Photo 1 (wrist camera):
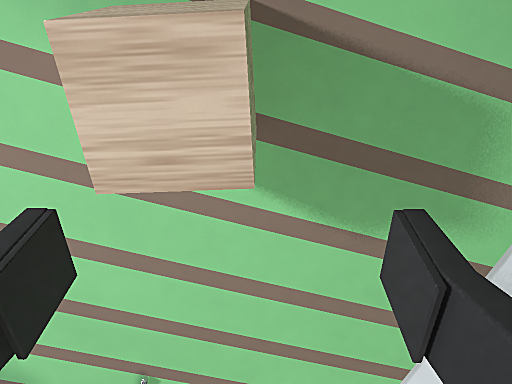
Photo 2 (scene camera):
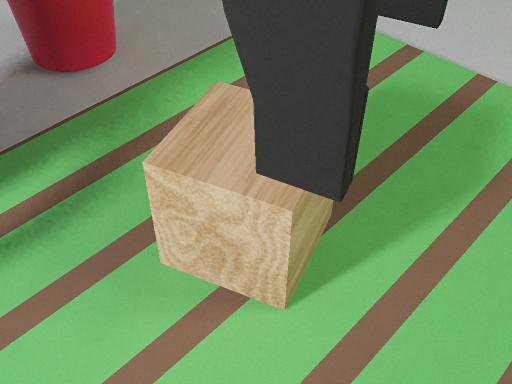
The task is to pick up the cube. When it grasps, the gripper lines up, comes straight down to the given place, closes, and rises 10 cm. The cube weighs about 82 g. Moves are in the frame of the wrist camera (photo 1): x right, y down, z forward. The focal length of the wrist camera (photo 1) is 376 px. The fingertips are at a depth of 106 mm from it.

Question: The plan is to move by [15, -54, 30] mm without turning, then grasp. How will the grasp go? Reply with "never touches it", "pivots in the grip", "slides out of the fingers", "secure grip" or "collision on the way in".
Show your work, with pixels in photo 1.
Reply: Open fingertips: [149, 83] and [398, 82]
Their height above the table: 19 mm
Way in: a finger hits the cube at [120, 148].
Answer: collision on the way in
